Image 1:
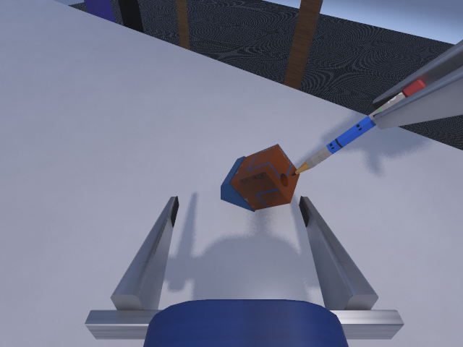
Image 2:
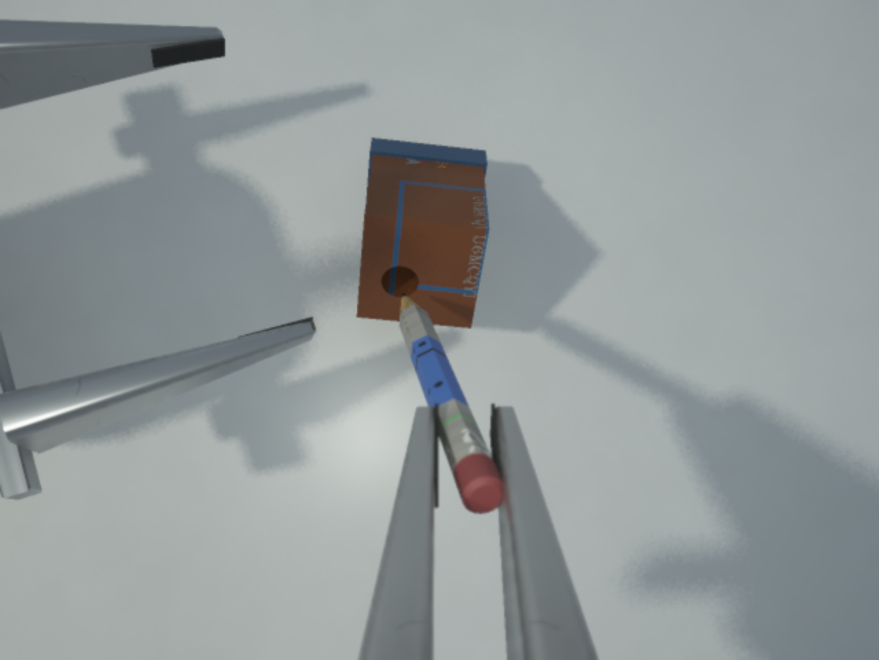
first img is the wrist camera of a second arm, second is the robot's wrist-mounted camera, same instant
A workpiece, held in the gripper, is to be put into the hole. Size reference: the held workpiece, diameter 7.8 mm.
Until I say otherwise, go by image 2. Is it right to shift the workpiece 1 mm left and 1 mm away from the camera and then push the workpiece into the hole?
Not yet. Swing the workpiece's rear end 10 degrees left and 13 degrees away from the camera, pivoting on its leading end. Then make that move, and guide it straight in.
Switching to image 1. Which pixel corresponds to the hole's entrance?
(284, 180)
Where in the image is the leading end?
(292, 175)
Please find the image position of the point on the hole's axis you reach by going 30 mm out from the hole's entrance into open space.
(321, 169)
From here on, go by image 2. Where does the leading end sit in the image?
(403, 294)
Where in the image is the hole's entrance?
(400, 281)
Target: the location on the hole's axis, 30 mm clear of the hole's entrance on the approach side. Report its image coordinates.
(395, 350)
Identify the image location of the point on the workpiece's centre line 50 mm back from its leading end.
(439, 384)
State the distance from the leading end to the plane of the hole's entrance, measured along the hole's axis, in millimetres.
7 mm
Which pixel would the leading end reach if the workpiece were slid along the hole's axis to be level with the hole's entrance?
(404, 278)
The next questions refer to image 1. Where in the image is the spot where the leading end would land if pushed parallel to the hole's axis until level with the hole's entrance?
(283, 178)
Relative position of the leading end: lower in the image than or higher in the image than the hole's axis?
Higher
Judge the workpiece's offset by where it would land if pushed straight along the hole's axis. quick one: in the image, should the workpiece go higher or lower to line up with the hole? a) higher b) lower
b
